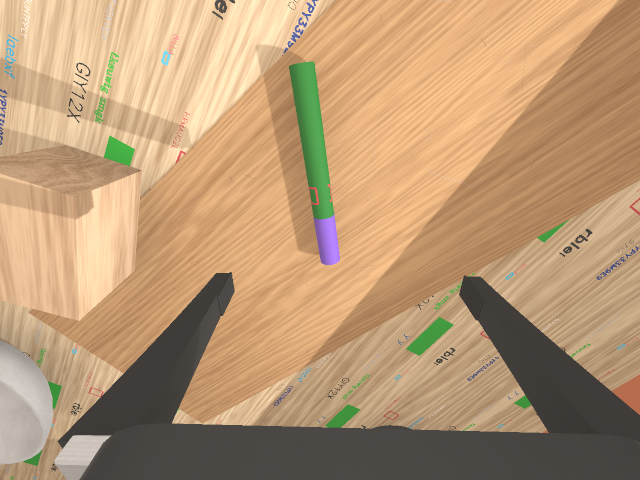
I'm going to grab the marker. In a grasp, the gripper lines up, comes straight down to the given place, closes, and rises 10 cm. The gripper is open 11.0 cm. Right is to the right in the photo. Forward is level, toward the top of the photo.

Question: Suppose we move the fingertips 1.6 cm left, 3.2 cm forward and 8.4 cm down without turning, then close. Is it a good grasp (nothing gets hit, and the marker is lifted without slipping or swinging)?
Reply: No.

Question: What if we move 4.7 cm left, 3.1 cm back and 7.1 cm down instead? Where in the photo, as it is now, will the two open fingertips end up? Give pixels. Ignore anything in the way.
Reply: (204, 260) and (349, 261)

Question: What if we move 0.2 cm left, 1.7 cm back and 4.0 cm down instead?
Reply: (252, 267) and (425, 270)

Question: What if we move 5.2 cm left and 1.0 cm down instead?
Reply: (140, 268) and (350, 271)

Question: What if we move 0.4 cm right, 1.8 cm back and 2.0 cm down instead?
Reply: (254, 287) and (446, 290)

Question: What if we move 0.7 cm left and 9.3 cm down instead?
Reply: (260, 212) and (402, 214)

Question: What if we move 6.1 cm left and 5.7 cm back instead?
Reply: (141, 361) and (331, 365)
